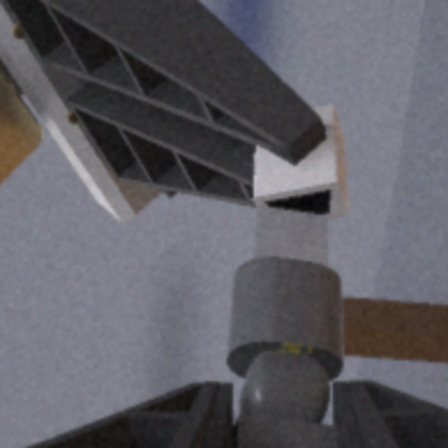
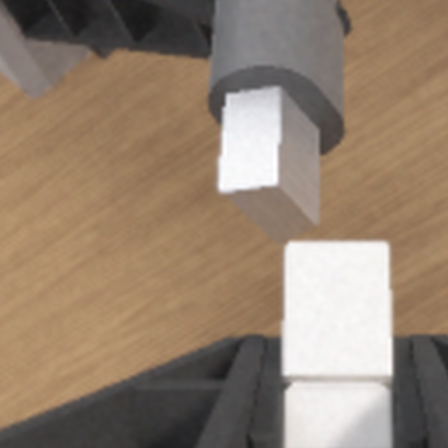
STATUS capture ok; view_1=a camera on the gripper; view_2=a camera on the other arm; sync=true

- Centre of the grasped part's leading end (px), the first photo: [289, 221]
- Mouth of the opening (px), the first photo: [301, 206]
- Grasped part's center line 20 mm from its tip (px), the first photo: [286, 314]
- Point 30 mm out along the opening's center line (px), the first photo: [302, 338]
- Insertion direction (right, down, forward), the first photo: [0.03, -0.79, 0.62]
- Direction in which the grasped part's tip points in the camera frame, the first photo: [0.05, -0.79, 0.62]
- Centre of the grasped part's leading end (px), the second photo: [274, 212]
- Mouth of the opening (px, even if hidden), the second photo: [337, 286]
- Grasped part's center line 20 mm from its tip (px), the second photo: [278, 76]
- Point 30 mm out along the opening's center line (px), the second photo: [335, 76]
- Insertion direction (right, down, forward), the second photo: [-0.01, 0.79, -0.62]
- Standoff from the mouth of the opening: 0.0093 m
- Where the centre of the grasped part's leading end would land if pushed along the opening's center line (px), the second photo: [271, 284]
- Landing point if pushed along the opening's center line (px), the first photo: [289, 183]
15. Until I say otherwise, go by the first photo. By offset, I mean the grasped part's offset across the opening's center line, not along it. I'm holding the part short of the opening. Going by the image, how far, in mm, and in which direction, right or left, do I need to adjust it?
2.3 mm, right
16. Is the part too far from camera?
No
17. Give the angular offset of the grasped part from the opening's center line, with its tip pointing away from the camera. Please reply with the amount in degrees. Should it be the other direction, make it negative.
0
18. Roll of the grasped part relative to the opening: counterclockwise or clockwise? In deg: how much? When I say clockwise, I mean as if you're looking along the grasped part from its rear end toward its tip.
27° clockwise
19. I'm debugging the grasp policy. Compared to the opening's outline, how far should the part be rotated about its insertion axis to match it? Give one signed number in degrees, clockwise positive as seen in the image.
-27°
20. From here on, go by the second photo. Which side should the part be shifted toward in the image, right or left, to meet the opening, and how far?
Right, 6.8 mm
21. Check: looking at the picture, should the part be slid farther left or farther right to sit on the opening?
Farther right
